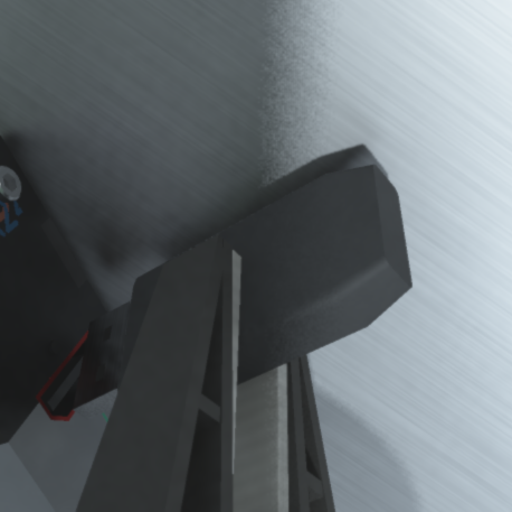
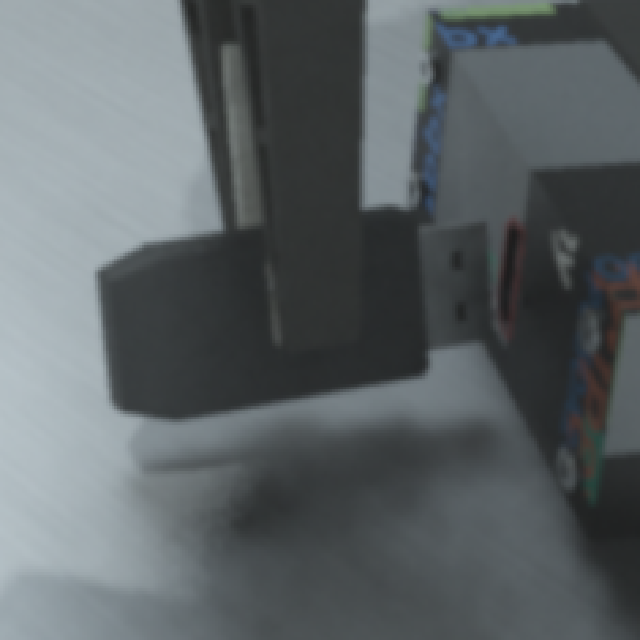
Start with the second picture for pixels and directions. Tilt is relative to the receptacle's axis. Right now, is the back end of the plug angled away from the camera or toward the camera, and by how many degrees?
Toward the camera, 6 degrees
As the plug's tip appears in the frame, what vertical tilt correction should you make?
Tip tilted down
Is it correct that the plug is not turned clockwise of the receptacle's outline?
Yes
